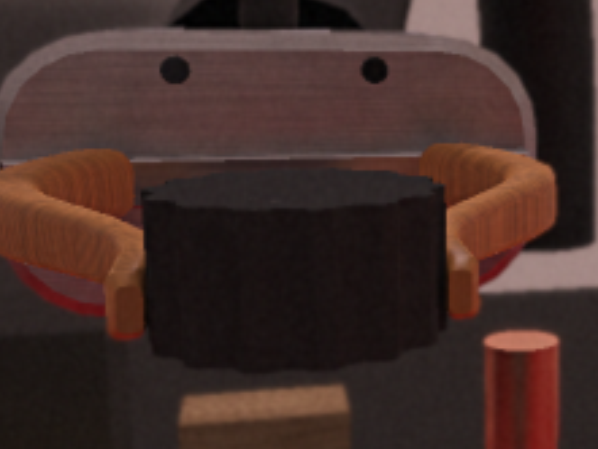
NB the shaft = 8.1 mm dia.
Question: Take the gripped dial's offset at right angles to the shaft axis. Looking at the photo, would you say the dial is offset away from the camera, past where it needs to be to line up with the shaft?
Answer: Yes

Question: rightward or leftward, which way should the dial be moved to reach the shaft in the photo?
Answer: rightward
